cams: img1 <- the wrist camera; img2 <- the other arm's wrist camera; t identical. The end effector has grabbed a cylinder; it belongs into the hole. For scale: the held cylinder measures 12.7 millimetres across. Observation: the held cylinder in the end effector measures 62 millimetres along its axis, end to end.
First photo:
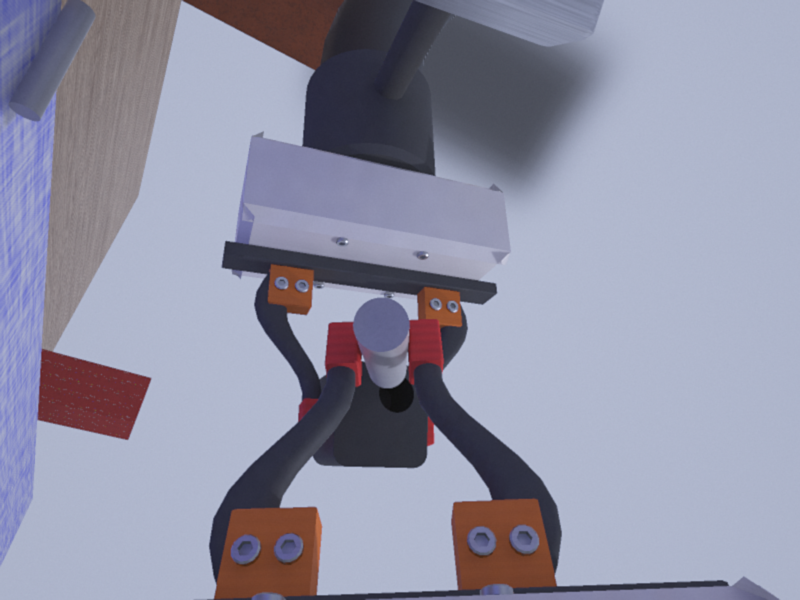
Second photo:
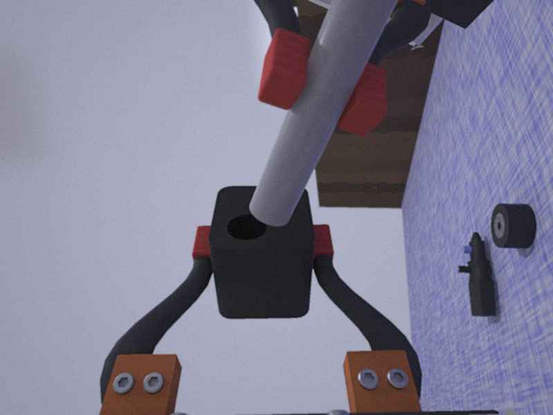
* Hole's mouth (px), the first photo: [396, 393]
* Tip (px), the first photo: [387, 369]
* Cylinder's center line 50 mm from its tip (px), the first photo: [383, 336]
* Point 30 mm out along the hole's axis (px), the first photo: [430, 382]
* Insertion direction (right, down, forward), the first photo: [-0.35, 0.27, 0.89]
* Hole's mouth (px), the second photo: [247, 226]
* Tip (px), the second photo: [269, 212]
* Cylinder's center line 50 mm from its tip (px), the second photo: [344, 44]
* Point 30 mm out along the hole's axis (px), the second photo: [242, 144]
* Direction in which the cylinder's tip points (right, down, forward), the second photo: [-0.35, 0.77, 0.54]
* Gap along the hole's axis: 10.8 mm
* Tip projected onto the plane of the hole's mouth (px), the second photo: [269, 239]
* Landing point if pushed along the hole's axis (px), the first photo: [377, 374]

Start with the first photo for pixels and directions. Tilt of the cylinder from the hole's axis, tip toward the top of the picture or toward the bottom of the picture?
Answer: Down

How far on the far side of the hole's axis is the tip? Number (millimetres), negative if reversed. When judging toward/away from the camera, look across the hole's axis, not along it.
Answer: -4.2

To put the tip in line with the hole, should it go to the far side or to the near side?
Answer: Far side

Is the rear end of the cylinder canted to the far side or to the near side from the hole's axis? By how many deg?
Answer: Near side, 19 degrees
